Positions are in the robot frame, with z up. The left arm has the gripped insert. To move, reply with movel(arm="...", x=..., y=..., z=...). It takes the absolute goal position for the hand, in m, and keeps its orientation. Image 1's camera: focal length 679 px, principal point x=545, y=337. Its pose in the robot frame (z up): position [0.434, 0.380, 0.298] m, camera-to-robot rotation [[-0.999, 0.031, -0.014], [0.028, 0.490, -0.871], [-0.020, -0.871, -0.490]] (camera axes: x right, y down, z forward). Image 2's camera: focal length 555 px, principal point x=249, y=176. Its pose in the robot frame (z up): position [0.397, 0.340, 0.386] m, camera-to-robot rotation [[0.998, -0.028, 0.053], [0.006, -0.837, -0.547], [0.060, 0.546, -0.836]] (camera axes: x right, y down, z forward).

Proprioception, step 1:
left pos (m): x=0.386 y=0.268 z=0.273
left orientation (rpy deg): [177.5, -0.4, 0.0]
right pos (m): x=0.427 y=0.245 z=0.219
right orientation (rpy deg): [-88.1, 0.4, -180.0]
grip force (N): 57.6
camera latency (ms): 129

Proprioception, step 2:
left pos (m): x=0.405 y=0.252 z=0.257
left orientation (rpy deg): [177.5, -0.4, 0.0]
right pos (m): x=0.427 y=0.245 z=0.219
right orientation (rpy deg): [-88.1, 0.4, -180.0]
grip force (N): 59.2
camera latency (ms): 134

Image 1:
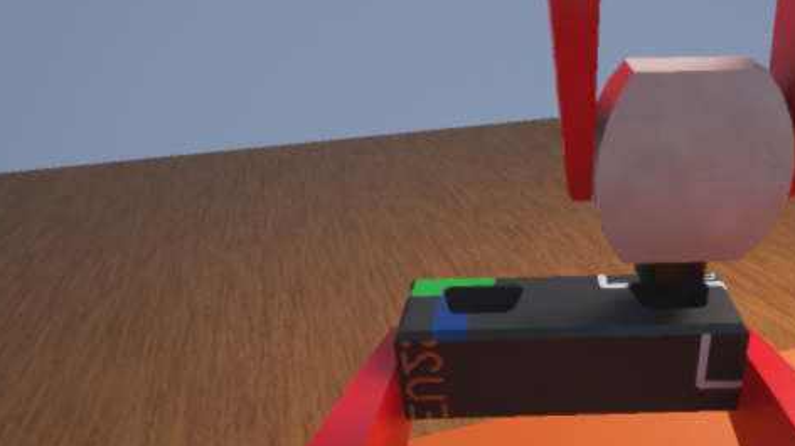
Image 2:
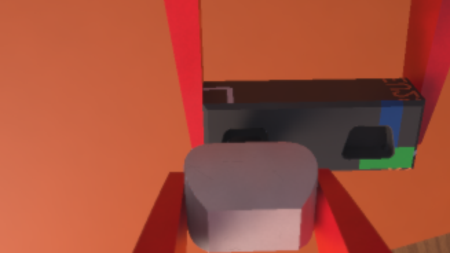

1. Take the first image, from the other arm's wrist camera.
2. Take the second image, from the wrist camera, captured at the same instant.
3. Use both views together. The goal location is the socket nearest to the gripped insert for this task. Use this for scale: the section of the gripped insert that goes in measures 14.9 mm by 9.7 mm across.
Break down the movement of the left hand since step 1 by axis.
x=0.019 y=-0.016 z=-0.016
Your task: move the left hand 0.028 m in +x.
movel(arm="left", x=0.433, y=0.252, z=0.257)
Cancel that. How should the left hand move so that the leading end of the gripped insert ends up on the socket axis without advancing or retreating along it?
movel(arm="left", x=0.405, y=0.252, z=0.257)
